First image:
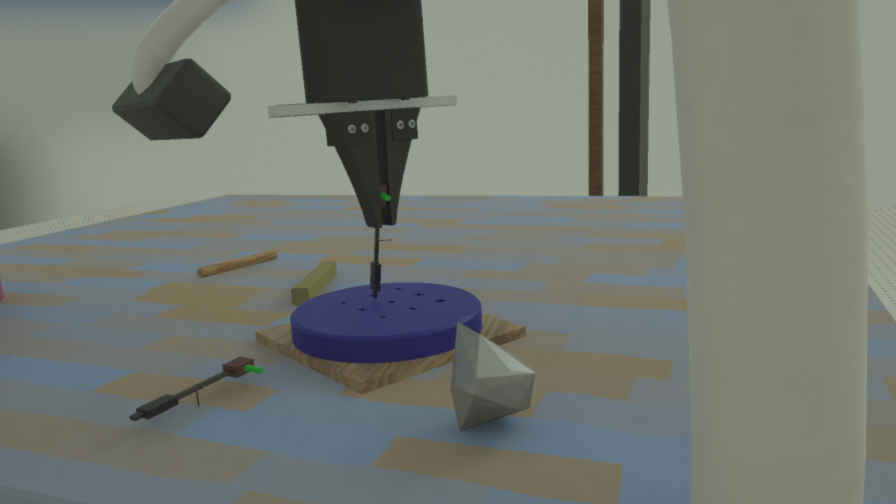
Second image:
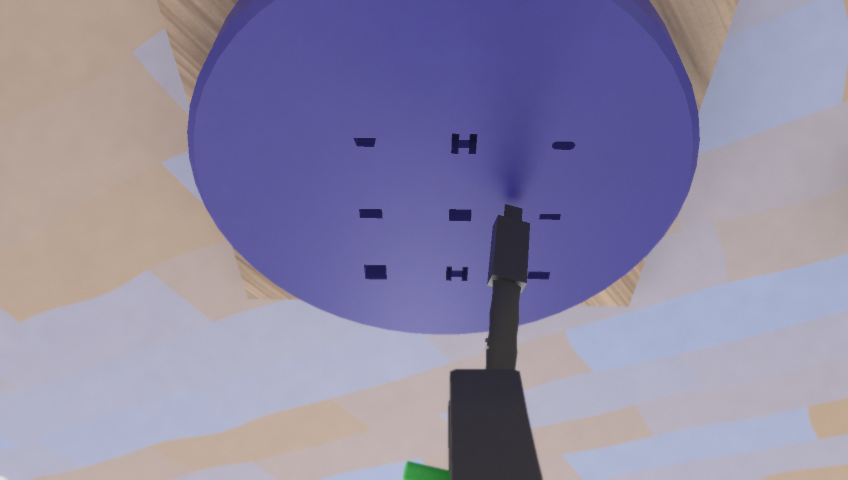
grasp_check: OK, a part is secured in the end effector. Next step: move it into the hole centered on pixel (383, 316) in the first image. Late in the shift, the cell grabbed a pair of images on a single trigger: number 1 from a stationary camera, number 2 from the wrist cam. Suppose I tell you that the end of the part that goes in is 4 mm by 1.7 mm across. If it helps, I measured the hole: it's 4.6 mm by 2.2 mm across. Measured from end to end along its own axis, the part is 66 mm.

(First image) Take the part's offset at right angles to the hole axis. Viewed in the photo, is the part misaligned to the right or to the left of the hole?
Left

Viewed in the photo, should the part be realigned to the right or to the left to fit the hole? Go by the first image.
Right

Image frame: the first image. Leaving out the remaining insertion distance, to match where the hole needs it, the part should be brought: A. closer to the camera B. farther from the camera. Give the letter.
A

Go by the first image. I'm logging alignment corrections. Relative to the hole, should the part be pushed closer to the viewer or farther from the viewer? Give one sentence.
It should be pushed closer to the viewer.

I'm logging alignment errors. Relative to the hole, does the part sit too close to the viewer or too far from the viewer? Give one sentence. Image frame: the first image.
It sits too far from the viewer.

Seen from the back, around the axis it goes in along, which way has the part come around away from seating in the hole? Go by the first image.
Clockwise

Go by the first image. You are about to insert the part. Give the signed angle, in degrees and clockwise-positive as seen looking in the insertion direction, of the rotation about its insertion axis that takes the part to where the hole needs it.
-13°

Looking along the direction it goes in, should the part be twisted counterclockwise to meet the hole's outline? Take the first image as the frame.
Yes.

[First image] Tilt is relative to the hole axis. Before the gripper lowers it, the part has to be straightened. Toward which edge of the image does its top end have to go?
Left

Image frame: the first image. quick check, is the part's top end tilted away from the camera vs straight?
no

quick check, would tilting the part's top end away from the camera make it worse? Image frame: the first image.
no
